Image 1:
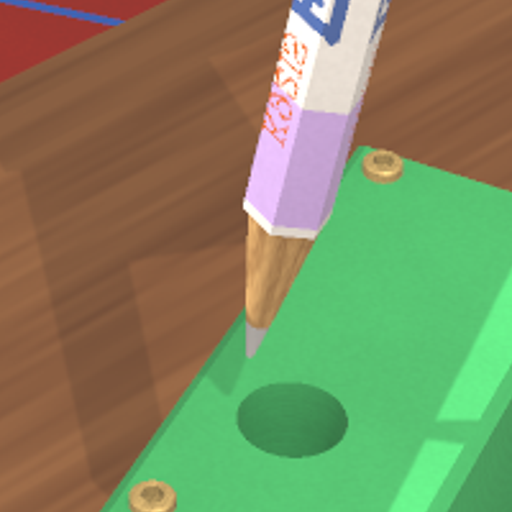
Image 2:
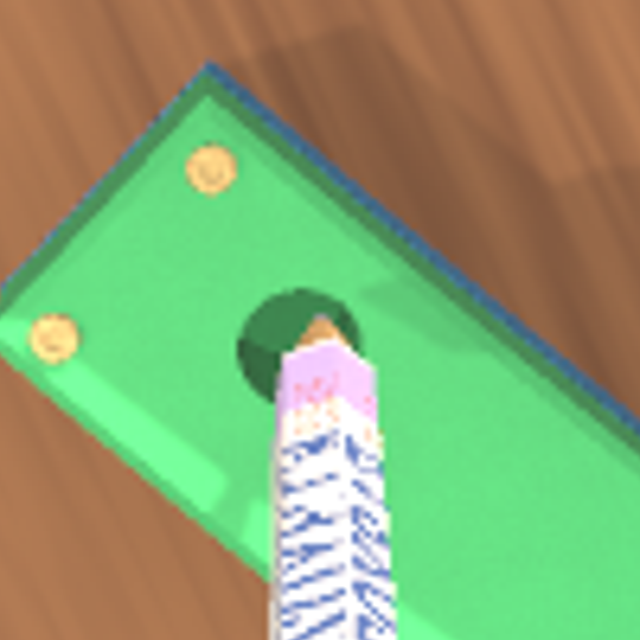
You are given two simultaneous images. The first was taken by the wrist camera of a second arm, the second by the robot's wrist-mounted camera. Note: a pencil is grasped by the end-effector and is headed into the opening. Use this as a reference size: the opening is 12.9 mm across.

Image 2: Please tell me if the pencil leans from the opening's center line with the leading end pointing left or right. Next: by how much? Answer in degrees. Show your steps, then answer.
Leading end at (321, 316)
50 mm back along its center line: (327, 503)
If it were straight, that would be at (350, 410)
The difference has a component of 21.3 px left
At about 12.13 px/mm, that's 21.3 / 12.13 = 1.8 mm
Its back end leans asin(1.8 / 50) = 2° that way, so its leading end points right
=> Right, 2°

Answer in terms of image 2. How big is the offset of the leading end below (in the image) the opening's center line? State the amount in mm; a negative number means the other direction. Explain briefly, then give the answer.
Leading end at (321, 316), opening at (299, 349)
Gap along the axis ≈ 9.5 mm
Pushed straight in, it lands at (316, 302)
Its miss has a component of 45.7 px up in the image
Scale that way ≈ 9.29 px/mm
Offset = 45.7 / 9.29 = 4.9 mm
=> -4.9

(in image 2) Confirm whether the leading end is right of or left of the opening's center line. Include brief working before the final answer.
Leading end at (321, 316), opening at (299, 349)
Gap along the axis ≈ 9.5 mm
Pushed straight in, it lands at (316, 302)
Its miss has a component of 16.6 px right
Scale that way ≈ 9.69 px/mm
Offset = 16.6 / 9.69 = 1.7 mm
=> Right

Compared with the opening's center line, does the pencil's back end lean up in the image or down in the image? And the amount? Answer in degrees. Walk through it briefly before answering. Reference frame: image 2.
Leading end at (321, 316)
50 mm back along its center line: (327, 503)
If it were straight, that would be at (350, 410)
The difference has a component of 94.7 px down in the image
At about 11.44 px/mm, that's 94.7 / 11.44 = 8.3 mm
Its back end leans asin(8.3 / 50) = 10° that way, so its leading end points up in the image
=> Down, 10°

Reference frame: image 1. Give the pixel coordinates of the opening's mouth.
(292, 419)

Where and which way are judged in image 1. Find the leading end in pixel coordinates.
(249, 354)

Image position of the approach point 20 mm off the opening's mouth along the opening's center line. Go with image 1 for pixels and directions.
(300, 283)

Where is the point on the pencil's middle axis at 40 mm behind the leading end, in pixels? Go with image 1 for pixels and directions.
(327, 55)

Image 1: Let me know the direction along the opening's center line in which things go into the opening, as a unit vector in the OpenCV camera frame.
[-0.10, 0.64, 0.76]

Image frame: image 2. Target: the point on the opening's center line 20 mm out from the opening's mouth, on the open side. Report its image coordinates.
(308, 383)

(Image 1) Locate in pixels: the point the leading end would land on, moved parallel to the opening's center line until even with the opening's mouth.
(247, 417)
